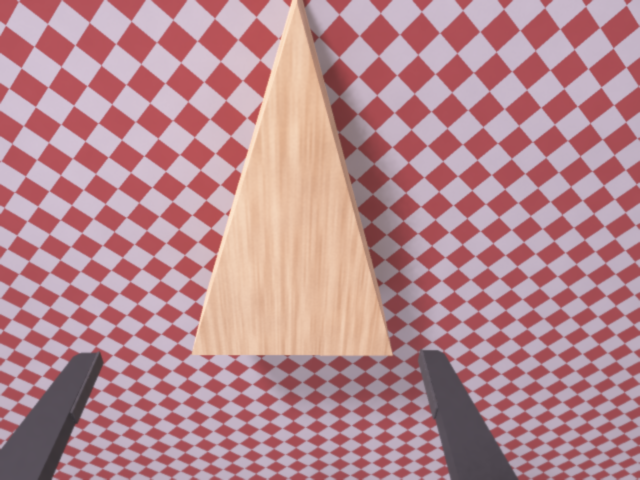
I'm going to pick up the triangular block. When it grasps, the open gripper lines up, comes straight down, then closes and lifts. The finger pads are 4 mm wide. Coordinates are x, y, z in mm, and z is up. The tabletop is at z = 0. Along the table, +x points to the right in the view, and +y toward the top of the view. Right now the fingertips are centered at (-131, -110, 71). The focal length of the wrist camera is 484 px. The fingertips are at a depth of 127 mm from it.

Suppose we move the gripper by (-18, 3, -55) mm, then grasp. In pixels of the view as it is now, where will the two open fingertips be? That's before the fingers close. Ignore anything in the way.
(100, 231) and (337, 231)

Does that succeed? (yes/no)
no
